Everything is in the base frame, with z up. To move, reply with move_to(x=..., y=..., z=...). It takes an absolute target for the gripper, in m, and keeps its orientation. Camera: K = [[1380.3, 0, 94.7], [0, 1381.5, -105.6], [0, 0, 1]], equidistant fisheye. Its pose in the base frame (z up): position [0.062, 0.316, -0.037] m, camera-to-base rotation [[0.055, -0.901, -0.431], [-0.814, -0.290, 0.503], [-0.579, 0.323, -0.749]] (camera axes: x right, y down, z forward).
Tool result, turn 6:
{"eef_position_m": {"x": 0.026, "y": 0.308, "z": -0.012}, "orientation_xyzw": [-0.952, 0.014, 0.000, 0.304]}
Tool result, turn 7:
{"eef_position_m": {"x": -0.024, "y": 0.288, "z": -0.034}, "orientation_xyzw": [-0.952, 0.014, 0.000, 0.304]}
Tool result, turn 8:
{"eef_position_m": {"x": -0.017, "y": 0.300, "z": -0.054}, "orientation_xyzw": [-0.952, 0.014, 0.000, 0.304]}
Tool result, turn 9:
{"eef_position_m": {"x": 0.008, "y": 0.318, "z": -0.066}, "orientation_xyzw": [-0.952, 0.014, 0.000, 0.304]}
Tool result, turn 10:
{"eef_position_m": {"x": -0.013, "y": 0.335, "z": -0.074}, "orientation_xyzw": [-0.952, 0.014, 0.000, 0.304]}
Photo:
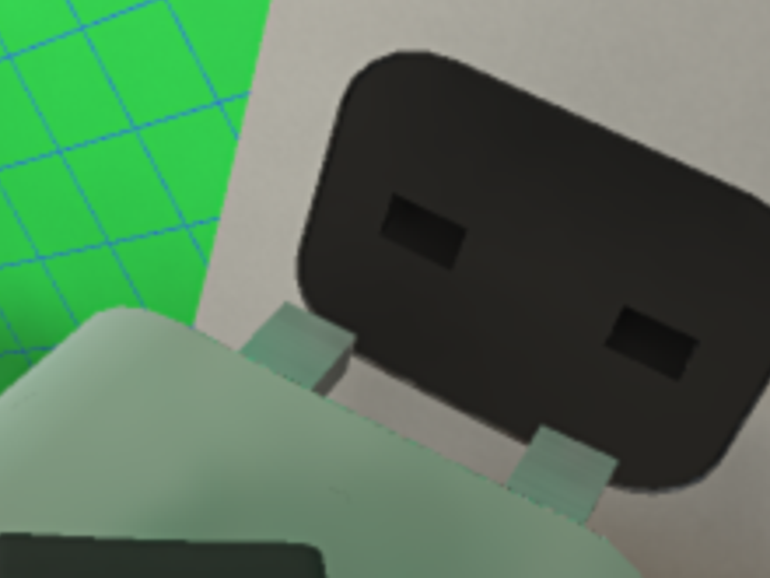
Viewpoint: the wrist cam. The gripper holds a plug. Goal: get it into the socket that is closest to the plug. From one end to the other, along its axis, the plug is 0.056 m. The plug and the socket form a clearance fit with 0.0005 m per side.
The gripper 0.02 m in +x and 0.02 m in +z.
move_to(x=0.007, y=0.335, z=-0.054)
